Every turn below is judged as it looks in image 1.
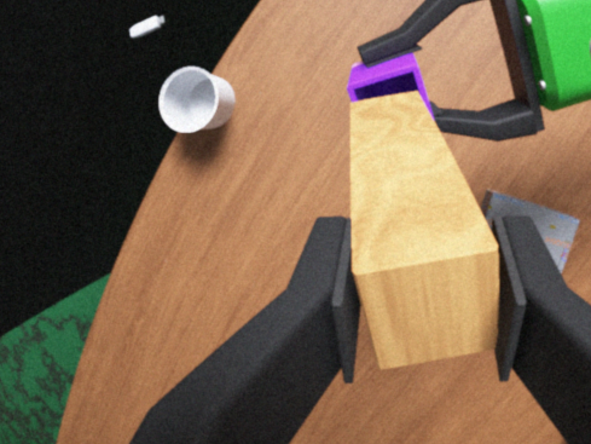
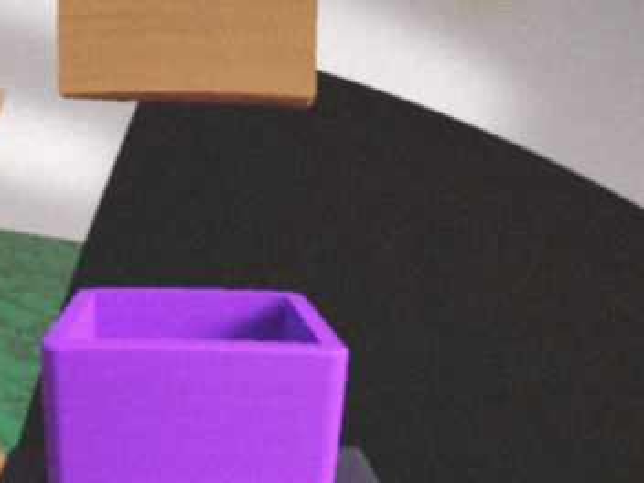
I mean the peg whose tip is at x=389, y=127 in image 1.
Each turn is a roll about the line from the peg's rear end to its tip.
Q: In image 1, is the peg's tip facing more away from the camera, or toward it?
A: away
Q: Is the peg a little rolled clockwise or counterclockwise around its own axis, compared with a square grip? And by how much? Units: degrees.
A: counterclockwise, 8°
